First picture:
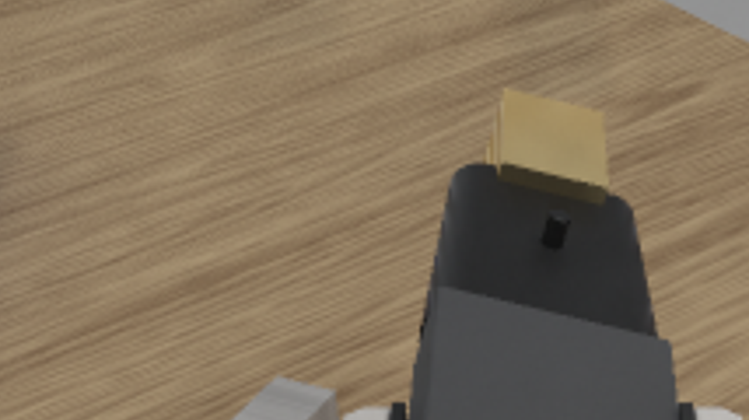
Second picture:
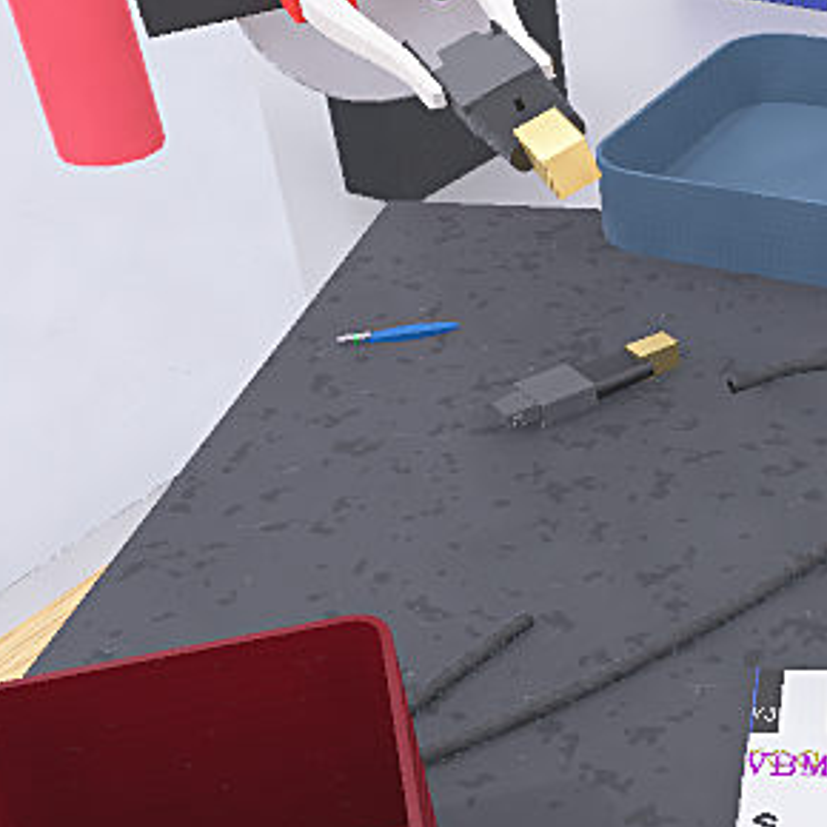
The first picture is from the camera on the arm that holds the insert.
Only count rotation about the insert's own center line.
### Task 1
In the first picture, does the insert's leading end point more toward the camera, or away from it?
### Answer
away
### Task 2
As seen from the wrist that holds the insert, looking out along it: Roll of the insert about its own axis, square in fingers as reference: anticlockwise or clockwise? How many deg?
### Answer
15° clockwise
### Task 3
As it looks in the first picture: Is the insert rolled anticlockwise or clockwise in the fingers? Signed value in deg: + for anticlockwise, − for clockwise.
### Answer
-15
